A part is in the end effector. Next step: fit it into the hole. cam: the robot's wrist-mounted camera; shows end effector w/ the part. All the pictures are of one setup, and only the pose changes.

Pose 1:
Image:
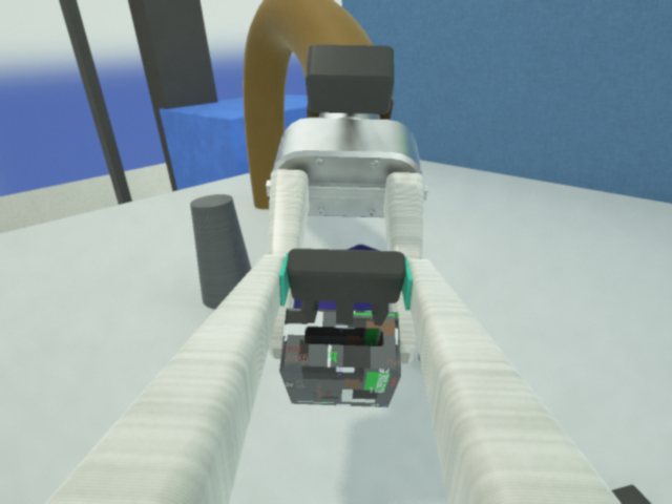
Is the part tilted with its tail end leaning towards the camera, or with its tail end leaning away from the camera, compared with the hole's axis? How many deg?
0°

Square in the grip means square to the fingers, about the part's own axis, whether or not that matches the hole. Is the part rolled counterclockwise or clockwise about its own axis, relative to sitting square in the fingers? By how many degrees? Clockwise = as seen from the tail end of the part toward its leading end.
0°
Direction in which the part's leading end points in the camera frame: [0.00, 0.53, 0.85]

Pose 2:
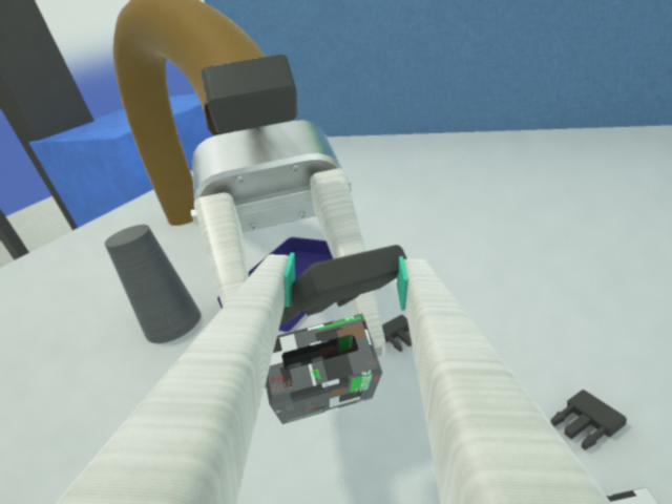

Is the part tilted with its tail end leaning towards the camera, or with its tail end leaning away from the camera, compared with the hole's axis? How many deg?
Towards, 6°

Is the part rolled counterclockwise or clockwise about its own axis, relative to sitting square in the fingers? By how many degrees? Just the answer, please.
Counterclockwise, 26°
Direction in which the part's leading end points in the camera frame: [-0.45, 0.40, 0.80]
